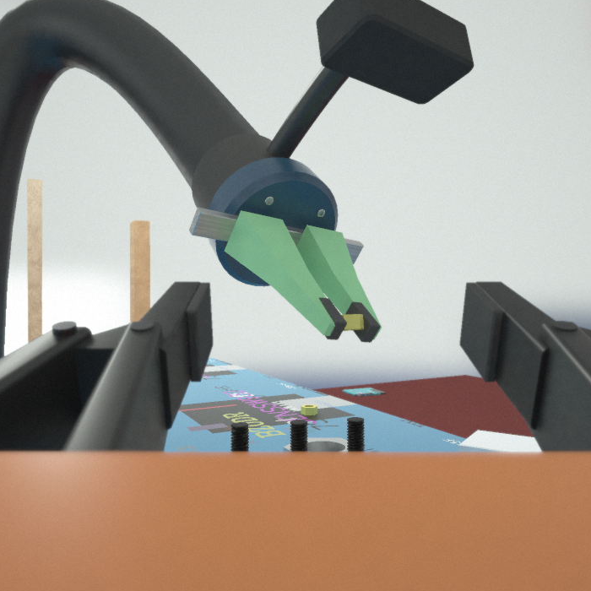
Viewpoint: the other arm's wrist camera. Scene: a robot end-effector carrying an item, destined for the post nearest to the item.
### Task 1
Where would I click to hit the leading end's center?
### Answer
[348, 330]
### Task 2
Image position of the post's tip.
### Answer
[355, 418]
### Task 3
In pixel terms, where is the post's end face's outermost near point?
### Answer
[355, 420]
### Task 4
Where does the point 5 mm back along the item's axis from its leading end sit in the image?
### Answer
[347, 319]
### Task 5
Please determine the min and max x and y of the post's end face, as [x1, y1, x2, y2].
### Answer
[347, 417, 364, 420]
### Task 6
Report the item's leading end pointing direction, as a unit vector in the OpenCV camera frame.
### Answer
[0.07, 0.99, -0.10]
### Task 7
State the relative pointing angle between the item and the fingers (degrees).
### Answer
47.2
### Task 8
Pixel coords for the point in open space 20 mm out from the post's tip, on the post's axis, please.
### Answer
[355, 374]
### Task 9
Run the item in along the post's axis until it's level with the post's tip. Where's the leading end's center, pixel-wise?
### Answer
[348, 417]
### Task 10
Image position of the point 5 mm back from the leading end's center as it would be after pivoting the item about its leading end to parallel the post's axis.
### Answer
[348, 319]
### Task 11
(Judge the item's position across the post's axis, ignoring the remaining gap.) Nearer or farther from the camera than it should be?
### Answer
farther
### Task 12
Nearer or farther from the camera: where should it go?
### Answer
nearer
